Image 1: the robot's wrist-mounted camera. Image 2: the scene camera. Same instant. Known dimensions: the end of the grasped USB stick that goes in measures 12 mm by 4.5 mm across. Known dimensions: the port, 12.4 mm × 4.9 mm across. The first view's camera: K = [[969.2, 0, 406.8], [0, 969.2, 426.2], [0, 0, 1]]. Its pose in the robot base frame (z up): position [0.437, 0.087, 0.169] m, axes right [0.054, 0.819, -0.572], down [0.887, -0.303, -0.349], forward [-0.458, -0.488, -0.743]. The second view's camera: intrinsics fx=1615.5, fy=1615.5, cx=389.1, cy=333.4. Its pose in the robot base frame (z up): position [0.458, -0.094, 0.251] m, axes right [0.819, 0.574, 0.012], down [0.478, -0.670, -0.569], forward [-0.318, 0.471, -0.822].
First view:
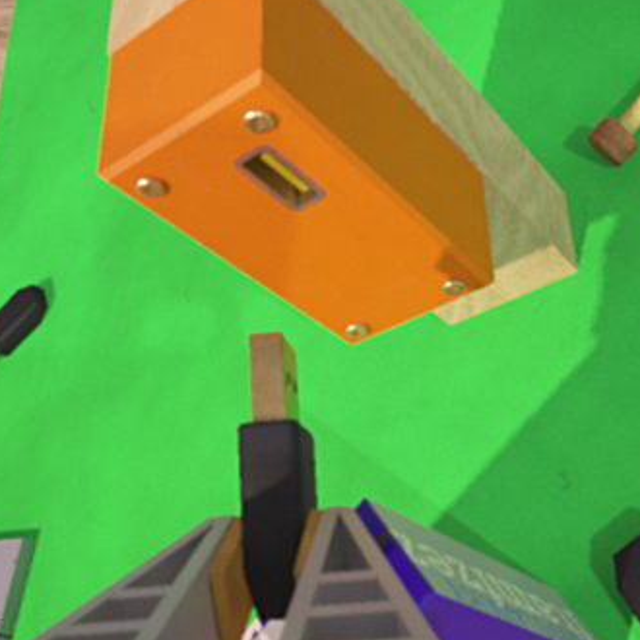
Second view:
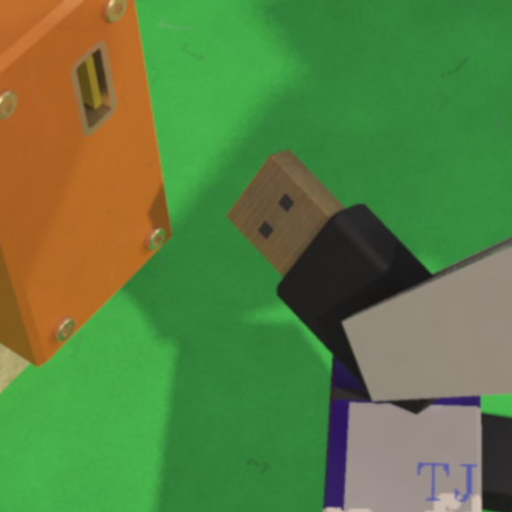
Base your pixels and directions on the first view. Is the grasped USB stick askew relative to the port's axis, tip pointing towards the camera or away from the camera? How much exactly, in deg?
18° towards
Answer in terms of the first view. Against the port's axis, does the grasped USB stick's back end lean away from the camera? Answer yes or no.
yes
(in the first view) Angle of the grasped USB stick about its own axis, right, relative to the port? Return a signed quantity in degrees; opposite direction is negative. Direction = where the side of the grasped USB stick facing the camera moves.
31
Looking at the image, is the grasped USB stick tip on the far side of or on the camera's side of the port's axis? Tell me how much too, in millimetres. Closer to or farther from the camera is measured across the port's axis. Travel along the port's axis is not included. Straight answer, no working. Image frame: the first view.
0 mm
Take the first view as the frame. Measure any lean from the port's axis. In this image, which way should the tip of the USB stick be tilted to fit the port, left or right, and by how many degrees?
Right, 3 degrees
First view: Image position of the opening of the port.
(281, 179)
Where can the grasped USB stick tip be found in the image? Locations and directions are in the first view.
(273, 342)
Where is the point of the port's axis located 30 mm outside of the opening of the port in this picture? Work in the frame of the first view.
(280, 349)
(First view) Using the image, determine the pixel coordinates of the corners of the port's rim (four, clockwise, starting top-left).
(240, 164), (265, 149), (320, 194), (295, 207)
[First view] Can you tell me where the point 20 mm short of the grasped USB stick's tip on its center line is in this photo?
(280, 488)
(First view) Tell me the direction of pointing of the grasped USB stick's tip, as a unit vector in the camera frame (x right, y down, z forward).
[-0.07, -0.99, 0.16]
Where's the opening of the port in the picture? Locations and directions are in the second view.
(94, 89)
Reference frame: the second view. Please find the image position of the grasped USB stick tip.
(256, 182)
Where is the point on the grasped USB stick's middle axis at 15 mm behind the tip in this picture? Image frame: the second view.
(332, 262)
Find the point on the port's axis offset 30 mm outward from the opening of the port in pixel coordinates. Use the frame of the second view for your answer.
(265, 186)
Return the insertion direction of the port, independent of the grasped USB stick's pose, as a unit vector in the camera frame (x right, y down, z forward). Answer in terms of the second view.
[-0.82, -0.48, 0.32]
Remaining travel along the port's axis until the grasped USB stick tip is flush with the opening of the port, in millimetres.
29 mm
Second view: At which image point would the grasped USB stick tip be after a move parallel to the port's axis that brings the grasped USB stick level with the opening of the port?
(90, 88)
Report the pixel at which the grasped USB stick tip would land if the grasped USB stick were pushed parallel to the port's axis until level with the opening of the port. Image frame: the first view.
(275, 179)
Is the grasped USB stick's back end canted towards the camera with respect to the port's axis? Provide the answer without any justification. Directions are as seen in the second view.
no
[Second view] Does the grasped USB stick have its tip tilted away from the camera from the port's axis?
no
